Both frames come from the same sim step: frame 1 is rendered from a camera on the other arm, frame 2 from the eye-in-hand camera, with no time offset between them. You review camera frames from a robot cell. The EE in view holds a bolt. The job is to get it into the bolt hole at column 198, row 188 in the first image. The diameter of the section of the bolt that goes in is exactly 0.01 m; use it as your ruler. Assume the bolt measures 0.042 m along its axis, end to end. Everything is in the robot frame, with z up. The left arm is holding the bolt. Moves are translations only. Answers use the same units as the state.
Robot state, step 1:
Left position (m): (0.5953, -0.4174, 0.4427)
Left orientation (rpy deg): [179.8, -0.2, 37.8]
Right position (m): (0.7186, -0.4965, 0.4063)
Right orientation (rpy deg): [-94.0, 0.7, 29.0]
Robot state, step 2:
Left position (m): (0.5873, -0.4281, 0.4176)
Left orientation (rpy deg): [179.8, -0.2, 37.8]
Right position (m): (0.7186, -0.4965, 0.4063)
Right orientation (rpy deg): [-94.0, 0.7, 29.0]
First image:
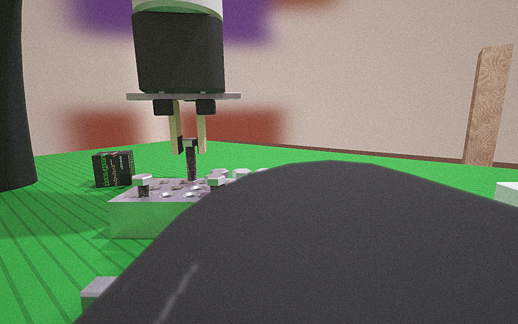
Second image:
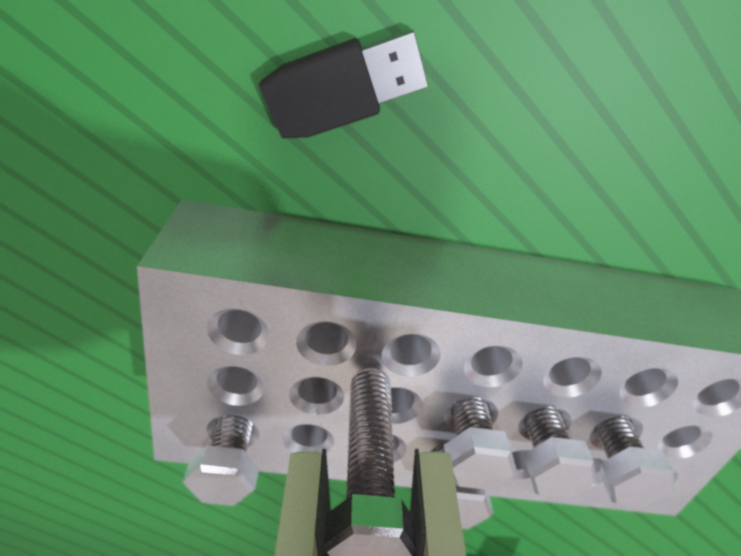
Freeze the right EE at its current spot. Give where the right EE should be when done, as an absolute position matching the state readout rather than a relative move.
(0.7186, -0.4965, 0.4063)
